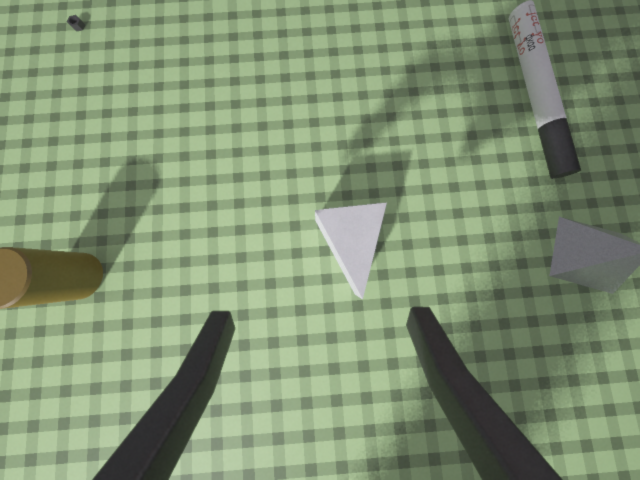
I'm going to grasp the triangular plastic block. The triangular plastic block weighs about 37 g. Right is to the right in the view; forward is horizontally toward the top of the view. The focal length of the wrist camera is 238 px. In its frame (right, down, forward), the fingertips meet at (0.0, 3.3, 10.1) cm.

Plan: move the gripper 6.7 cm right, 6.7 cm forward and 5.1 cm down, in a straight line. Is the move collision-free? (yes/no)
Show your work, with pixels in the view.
Path of the gripper's tip: (320, 318) to (420, 200)
Height above the table: 7.2 cm to 2.2 cm
After 7.9 cm, a finger hits the triangular plastic block at (338, 232).
Answer: no

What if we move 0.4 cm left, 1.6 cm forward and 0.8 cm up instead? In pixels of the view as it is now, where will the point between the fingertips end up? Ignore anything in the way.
(309, 281)

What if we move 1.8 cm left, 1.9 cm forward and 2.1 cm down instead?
(286, 273)

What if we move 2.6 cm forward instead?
(320, 257)

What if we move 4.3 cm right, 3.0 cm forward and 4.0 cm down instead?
(391, 253)

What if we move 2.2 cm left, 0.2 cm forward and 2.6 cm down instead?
(279, 305)

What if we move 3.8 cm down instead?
(320, 305)

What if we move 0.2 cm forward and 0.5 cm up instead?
(320, 315)

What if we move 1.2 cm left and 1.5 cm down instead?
(295, 312)
